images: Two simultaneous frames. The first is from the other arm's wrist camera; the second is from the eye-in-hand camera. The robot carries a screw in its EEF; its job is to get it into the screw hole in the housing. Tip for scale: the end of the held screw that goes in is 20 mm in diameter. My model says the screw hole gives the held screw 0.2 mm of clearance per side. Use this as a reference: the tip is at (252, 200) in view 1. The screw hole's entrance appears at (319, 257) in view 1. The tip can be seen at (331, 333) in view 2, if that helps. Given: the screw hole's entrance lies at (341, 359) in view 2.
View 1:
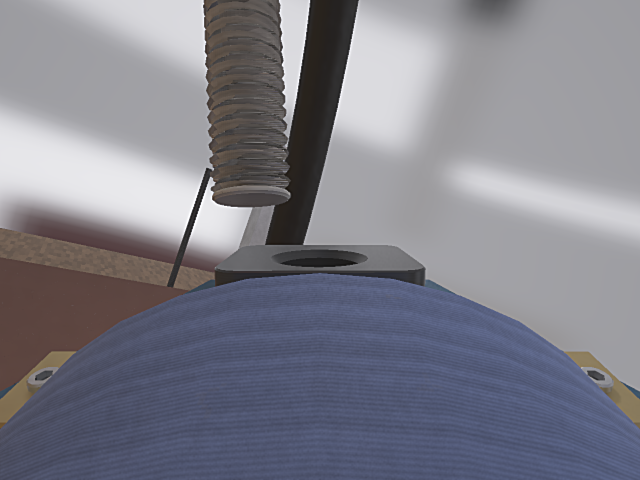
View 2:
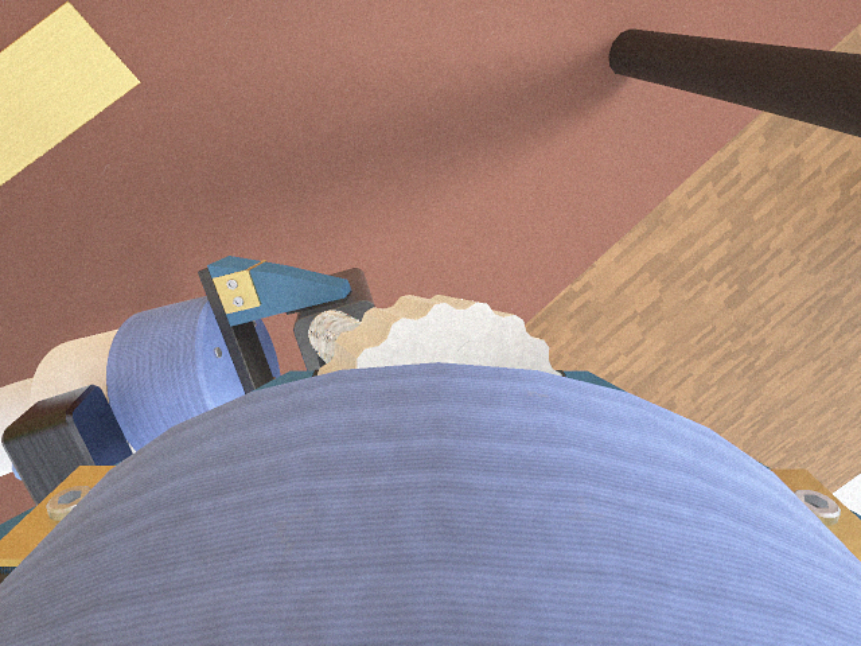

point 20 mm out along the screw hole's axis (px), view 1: (318, 176)
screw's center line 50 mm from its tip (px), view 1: (242, 11)
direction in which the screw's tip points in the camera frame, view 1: [0.06, 0.99, -0.08]
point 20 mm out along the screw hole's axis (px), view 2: (341, 374)
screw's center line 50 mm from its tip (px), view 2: (360, 354)
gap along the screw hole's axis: 14.1 mm
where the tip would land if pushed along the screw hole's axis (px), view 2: (332, 324)
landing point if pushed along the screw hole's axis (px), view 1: (253, 256)
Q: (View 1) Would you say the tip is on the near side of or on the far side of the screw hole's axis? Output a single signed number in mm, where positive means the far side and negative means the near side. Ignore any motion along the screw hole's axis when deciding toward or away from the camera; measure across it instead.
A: 2.5
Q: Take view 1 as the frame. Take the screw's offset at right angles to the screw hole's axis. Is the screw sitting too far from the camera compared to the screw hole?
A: Yes
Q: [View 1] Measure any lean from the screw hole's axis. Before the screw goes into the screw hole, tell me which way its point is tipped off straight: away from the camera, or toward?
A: Toward
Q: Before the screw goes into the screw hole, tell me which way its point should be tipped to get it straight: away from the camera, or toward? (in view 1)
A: Away
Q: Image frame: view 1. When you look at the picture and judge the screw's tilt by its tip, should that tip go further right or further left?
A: The tip should go further left.
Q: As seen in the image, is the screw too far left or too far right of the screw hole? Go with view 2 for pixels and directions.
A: Too far left
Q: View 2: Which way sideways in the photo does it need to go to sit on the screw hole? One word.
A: right
